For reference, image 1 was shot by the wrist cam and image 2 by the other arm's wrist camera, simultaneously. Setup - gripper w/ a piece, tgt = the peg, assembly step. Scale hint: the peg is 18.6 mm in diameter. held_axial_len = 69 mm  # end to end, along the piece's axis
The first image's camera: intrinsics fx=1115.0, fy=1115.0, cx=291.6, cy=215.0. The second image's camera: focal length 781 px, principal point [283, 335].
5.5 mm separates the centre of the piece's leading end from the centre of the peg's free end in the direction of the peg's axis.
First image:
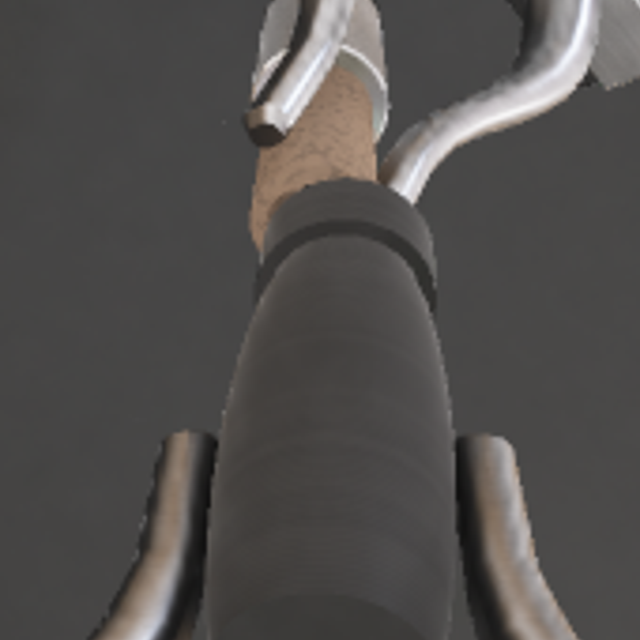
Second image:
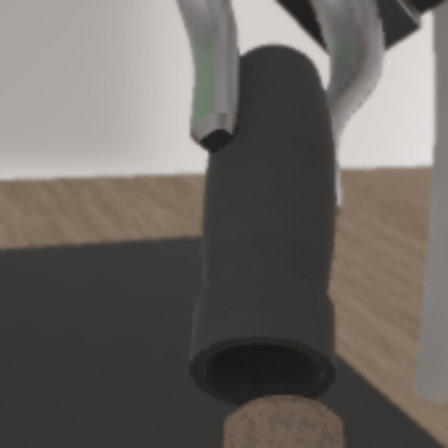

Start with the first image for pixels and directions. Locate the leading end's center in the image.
[347, 252]
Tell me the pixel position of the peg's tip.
[314, 230]
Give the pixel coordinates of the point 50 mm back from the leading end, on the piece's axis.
[332, 509]
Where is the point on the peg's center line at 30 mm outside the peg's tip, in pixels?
[310, 353]
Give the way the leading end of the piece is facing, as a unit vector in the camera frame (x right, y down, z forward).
[0.07, -0.47, 0.88]
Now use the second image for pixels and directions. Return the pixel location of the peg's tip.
[283, 416]
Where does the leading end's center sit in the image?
[262, 375]
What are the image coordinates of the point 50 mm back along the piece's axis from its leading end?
[272, 150]
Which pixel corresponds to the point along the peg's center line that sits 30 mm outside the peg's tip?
[283, 262]
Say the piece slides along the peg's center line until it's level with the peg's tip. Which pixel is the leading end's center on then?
[262, 407]
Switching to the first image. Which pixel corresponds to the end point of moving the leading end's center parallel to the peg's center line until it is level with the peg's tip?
[347, 233]
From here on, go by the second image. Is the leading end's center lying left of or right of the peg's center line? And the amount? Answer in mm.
Left, 3.4 mm
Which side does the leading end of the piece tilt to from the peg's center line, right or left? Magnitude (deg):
Left, 1 degree
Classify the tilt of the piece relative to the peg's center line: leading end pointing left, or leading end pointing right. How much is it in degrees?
Left, 1 degree
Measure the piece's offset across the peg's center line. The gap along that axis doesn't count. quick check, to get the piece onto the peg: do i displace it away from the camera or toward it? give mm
away from the camera, 3.1 mm
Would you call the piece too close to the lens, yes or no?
Yes
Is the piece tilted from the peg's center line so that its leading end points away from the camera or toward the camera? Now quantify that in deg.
Toward, 2 degrees
